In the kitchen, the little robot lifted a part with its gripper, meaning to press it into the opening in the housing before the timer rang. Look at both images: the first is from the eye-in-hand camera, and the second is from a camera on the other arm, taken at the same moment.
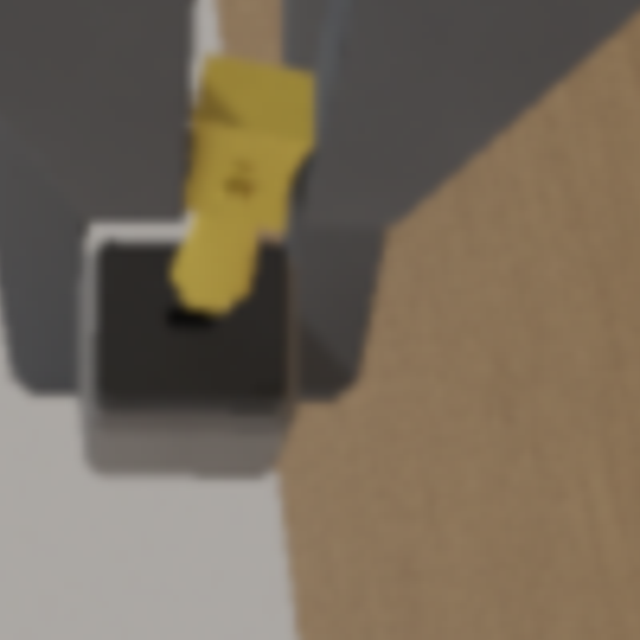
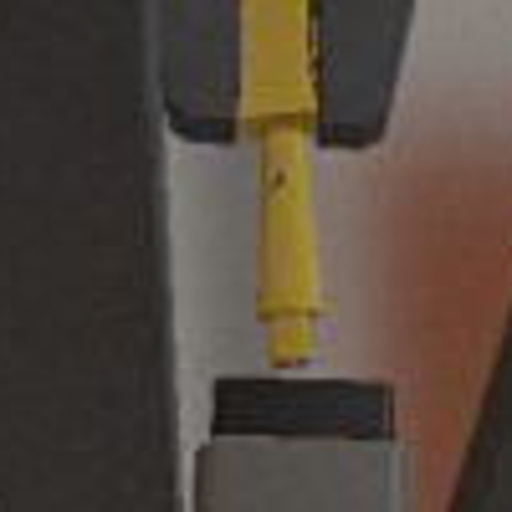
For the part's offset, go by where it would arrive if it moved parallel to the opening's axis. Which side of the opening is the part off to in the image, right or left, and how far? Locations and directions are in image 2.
Left, 1 mm
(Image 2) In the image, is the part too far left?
Yes
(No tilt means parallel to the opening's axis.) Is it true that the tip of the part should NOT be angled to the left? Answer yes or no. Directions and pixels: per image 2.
no
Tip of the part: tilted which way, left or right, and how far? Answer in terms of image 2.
2° to the right
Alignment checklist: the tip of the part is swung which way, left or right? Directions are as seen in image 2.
right
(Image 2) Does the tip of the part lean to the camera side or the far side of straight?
It leans to the far side, by 2°.
